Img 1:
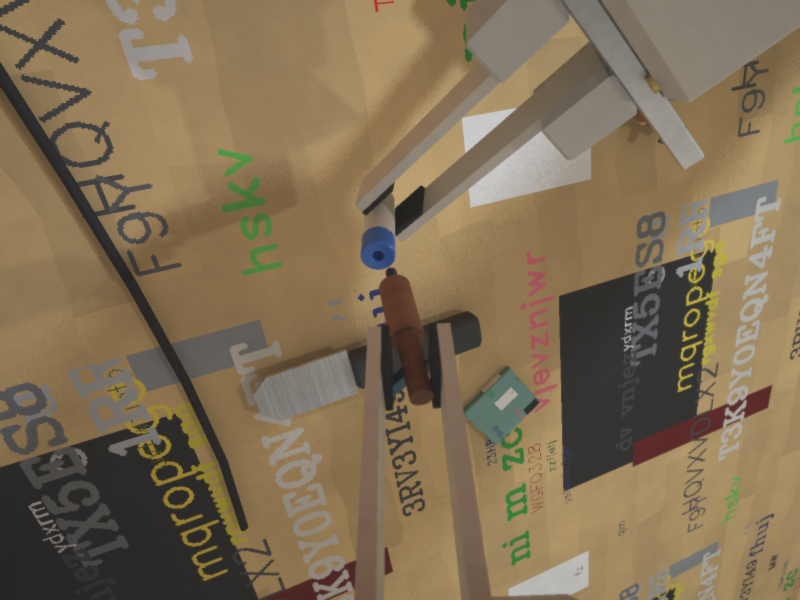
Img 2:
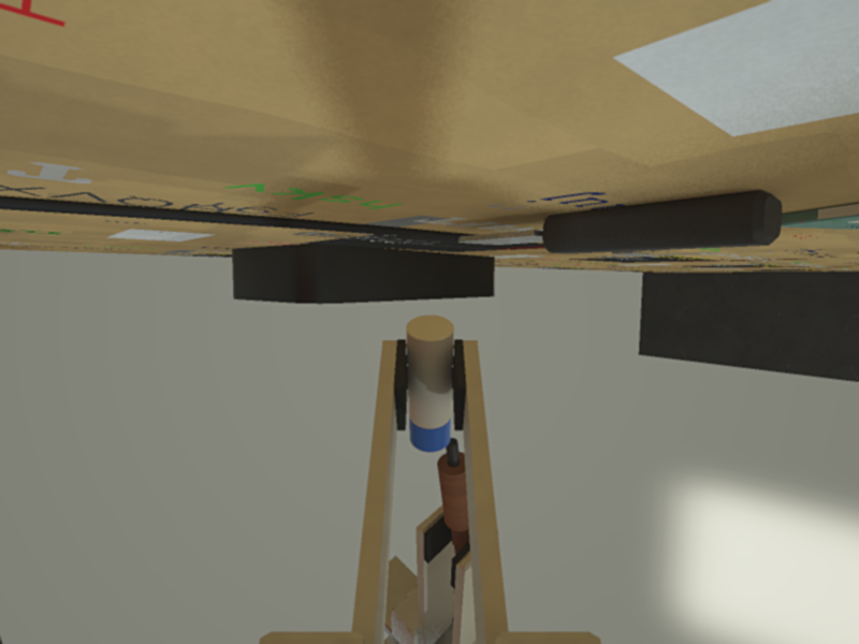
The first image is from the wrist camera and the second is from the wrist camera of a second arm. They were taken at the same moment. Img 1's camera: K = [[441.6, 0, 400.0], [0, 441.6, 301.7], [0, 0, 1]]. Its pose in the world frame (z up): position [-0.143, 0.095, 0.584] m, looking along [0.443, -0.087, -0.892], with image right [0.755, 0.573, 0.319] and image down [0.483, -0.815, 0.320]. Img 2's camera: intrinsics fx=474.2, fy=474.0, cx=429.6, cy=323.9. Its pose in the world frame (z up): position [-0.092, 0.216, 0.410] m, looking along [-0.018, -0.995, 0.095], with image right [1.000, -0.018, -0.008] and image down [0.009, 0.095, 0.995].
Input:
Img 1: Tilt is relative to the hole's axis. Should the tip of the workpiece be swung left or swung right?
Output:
It should be swung right.
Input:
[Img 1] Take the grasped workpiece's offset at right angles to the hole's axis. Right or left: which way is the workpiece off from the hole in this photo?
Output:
It's off to the right.
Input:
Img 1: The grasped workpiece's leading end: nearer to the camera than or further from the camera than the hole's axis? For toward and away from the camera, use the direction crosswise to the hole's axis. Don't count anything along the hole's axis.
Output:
Further
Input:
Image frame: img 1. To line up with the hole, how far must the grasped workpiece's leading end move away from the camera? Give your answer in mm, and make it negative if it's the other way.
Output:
-4.3
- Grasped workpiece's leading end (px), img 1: (390,271)
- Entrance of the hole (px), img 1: (378,256)
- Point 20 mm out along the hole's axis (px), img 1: (376,297)
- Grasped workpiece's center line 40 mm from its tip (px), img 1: (414,367)
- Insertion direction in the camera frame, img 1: [-0.02, -0.66, 0.75]
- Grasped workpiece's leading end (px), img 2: (451,441)
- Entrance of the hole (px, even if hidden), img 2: (430,437)
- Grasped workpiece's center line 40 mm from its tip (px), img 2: (462,539)
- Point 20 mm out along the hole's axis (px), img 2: (430,486)
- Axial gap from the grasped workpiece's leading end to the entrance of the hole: 2.2 mm
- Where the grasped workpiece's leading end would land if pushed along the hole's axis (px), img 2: (451,436)
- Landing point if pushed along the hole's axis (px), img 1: (390,267)
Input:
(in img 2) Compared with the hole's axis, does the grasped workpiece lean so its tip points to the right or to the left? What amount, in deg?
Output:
Left, 6°
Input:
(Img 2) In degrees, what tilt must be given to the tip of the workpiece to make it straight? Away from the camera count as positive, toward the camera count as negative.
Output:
-5°
